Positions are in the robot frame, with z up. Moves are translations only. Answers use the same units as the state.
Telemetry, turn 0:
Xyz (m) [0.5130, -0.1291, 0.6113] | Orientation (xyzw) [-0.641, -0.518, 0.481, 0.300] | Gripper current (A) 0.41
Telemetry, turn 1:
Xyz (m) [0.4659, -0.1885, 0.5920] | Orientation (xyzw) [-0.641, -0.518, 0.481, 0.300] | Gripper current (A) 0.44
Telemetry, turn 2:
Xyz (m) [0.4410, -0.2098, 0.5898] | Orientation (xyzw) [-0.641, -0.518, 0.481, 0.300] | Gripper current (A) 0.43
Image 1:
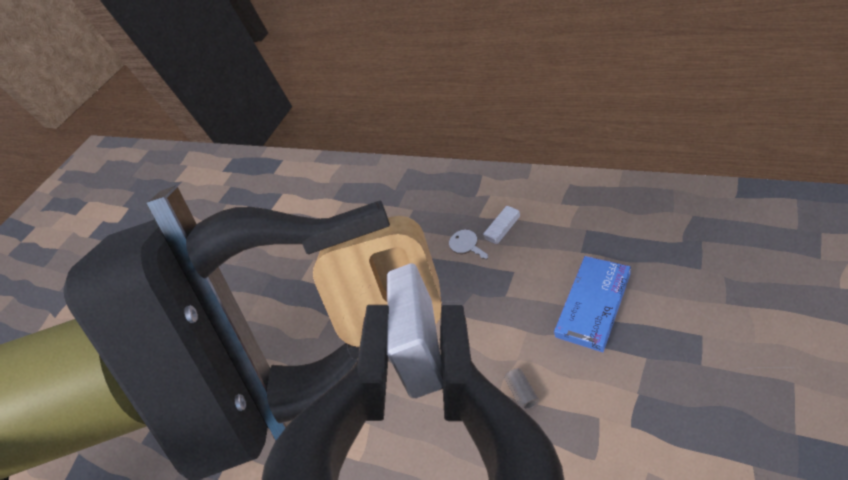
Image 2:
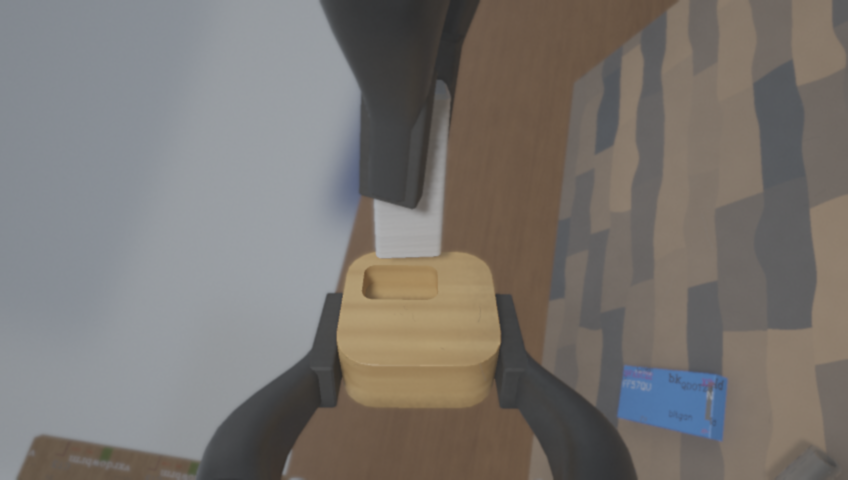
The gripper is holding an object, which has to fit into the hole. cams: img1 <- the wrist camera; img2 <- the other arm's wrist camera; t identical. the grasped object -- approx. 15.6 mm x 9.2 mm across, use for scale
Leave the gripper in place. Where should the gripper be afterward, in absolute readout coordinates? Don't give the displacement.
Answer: [0.4410, -0.2098, 0.5898]
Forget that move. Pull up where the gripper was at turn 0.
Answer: [0.5130, -0.1291, 0.6113]
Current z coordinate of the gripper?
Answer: 0.5898
